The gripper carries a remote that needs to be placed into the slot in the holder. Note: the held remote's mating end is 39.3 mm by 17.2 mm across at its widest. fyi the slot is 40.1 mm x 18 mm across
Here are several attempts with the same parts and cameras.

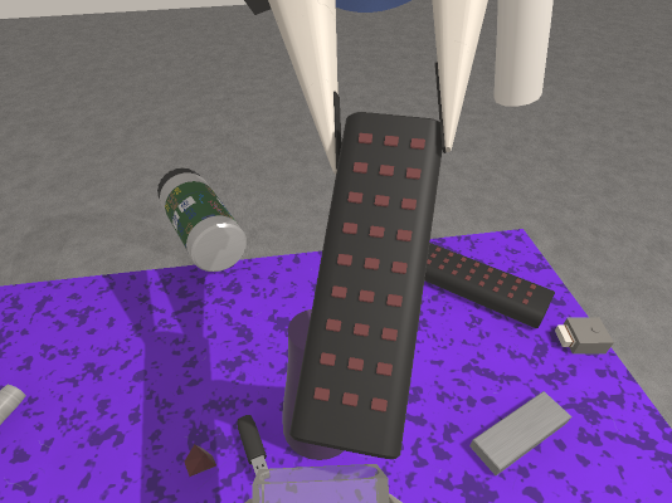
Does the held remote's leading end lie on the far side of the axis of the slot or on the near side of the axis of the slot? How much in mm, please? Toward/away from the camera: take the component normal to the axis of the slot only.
1.1 mm to the near side
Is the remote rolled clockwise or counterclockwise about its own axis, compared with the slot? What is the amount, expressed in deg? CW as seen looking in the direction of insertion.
9° clockwise
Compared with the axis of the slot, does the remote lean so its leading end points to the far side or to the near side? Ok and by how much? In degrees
0°
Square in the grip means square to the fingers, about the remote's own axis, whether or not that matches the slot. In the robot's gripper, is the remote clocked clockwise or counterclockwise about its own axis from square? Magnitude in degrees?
17° counterclockwise
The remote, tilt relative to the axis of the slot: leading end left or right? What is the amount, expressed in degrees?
12° left
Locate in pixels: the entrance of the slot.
(319, 473)
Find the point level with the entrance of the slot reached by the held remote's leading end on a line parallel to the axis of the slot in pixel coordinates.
(344, 473)
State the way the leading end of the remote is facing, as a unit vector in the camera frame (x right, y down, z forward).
[-0.17, 0.97, -0.17]

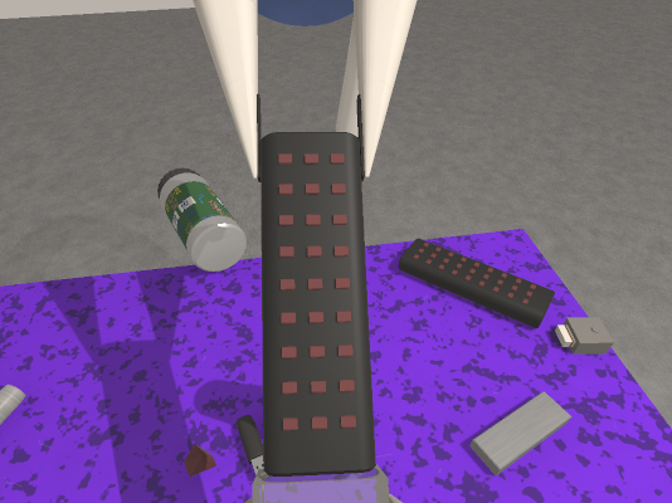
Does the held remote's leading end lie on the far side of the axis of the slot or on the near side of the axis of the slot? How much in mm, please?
0.0 mm
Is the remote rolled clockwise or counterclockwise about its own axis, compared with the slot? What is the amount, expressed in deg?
0°
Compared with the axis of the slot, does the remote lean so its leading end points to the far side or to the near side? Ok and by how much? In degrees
0°
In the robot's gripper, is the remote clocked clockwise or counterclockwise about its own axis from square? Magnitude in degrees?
0°
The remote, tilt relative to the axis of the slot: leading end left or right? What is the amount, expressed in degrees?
0°
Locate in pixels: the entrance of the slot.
(319, 473)
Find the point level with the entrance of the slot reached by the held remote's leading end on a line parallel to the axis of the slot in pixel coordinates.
(320, 473)
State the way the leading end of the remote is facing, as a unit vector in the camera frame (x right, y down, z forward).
[0.03, 0.98, -0.17]

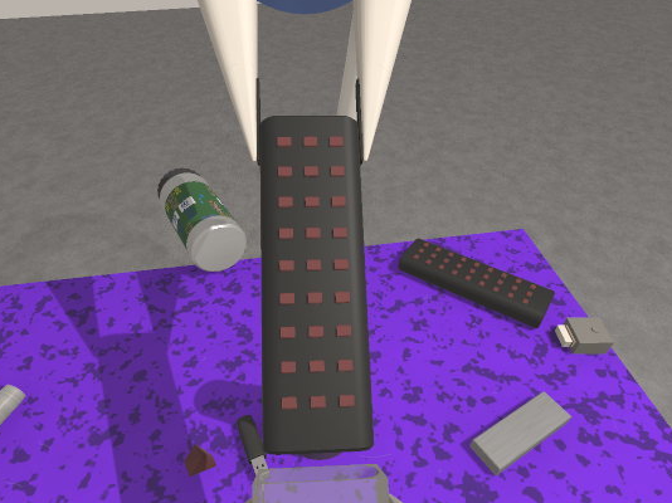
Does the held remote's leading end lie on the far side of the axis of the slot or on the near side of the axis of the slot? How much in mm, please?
0.0 mm
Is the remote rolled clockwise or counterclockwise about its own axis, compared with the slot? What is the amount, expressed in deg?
0°
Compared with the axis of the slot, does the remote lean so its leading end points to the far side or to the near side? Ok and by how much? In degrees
0°
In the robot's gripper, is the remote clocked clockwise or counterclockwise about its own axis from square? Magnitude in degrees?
0°
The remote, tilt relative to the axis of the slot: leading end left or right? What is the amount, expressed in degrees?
0°
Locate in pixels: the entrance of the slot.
(319, 473)
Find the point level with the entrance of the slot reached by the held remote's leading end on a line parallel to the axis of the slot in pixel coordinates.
(319, 473)
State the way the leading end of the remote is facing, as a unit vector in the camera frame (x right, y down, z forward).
[0.03, 0.98, -0.17]

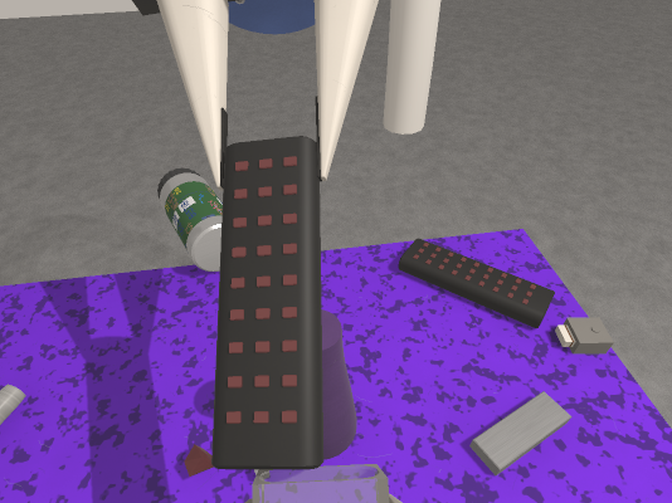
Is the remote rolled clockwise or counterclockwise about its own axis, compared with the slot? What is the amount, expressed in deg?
12° clockwise
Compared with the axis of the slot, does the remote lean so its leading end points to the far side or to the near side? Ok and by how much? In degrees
4° to the near side
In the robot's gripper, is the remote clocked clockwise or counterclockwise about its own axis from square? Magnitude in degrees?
0°
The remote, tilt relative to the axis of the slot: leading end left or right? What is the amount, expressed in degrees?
1° left
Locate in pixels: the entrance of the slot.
(319, 473)
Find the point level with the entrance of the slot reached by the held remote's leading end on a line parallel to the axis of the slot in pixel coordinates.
(268, 475)
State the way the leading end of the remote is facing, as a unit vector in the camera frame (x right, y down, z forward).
[0.02, 0.97, -0.24]

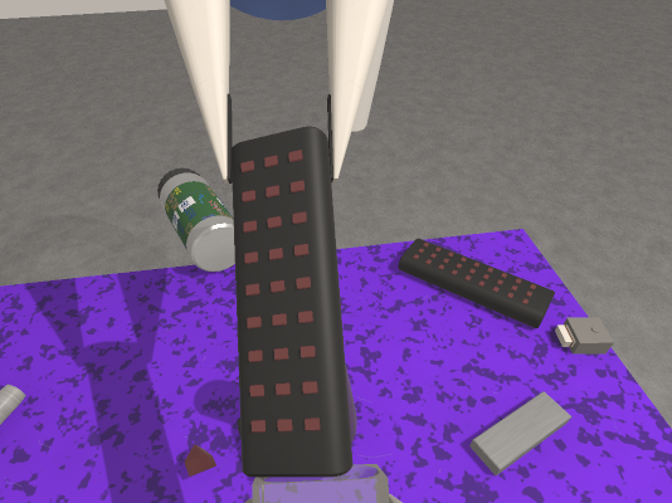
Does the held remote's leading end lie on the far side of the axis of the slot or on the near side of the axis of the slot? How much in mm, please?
0.1 mm to the near side
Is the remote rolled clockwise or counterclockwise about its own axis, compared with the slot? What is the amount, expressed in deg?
20° clockwise
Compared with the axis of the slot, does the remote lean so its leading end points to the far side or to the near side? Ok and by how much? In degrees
0°
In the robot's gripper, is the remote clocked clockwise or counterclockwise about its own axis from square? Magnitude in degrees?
20° clockwise
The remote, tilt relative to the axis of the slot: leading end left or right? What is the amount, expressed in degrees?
2° right
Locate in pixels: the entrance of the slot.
(319, 473)
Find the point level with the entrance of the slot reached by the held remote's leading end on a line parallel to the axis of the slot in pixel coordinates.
(297, 474)
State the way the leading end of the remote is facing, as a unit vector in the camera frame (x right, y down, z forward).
[0.07, 0.98, -0.17]

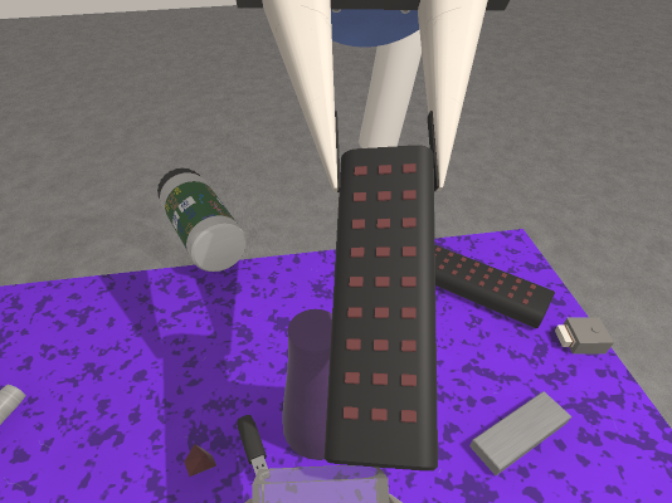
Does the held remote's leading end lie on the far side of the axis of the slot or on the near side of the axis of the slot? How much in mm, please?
0.2 mm to the near side
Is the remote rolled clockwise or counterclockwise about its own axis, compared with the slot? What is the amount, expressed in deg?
14° clockwise
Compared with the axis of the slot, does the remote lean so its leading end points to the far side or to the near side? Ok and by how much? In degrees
7° to the near side
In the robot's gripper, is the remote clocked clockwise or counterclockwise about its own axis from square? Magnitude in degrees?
13° clockwise
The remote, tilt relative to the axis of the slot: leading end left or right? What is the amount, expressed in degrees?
5° left
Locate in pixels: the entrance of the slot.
(319, 473)
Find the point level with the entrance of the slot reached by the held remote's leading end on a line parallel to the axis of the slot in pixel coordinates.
(380, 472)
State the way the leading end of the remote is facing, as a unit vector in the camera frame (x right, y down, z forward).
[-0.06, 0.96, -0.29]

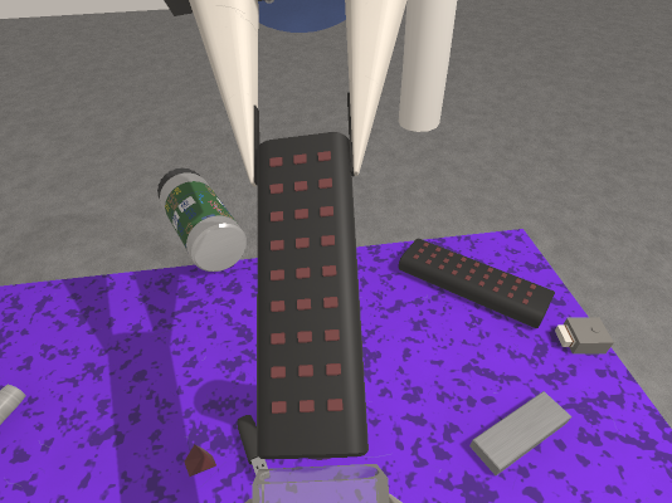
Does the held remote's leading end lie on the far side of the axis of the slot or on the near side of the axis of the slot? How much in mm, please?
0.7 mm to the near side
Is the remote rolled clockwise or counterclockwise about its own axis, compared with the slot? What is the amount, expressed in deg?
11° clockwise
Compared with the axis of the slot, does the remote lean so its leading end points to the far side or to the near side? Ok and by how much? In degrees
5° to the near side
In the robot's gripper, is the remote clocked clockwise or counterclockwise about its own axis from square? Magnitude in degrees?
2° counterclockwise
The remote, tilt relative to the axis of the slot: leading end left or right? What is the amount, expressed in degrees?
0°
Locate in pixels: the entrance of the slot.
(319, 473)
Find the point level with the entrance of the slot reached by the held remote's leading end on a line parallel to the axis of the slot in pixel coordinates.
(313, 474)
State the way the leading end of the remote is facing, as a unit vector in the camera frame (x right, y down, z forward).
[0.04, 0.96, -0.26]

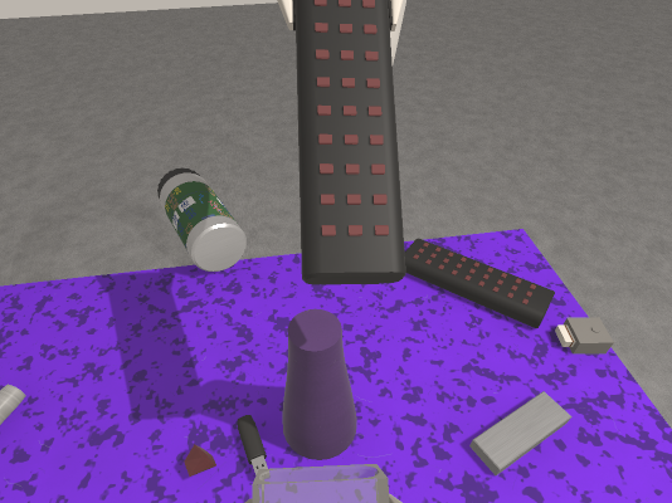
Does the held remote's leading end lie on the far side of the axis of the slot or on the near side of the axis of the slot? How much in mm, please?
1.0 mm to the far side
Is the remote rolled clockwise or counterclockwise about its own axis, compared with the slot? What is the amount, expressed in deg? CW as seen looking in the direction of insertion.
2° counterclockwise
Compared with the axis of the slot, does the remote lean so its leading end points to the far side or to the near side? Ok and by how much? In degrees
0°
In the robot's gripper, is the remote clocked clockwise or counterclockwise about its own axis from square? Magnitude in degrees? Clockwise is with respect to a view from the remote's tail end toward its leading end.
2° counterclockwise
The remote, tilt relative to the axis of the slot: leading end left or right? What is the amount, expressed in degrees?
0°
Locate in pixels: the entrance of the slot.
(319, 473)
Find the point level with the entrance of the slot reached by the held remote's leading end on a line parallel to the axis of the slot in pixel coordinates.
(362, 471)
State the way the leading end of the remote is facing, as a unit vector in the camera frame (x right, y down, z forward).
[0.03, 0.98, -0.17]
